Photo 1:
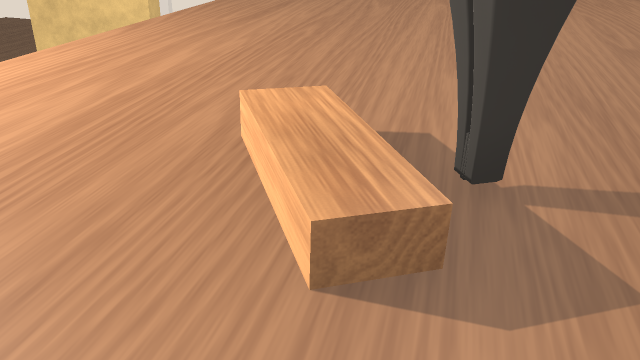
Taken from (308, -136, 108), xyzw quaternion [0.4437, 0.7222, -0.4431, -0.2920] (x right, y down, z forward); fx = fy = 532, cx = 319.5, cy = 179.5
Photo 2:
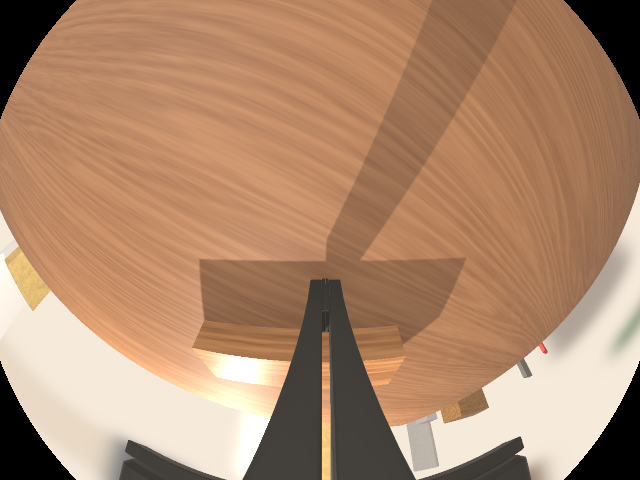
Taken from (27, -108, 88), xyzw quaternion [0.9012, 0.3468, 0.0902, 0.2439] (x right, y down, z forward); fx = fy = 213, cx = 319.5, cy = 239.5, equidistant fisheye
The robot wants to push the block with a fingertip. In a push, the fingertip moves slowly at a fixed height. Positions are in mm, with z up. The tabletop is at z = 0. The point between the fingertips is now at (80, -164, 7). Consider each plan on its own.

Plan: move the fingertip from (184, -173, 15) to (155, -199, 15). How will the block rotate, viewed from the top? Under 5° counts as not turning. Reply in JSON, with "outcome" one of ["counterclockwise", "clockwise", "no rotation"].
{"outcome": "no rotation"}

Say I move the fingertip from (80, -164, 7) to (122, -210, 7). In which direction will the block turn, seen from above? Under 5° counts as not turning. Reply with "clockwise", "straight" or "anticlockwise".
clockwise

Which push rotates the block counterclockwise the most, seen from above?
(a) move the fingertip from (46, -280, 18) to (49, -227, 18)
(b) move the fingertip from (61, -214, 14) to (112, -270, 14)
(b)
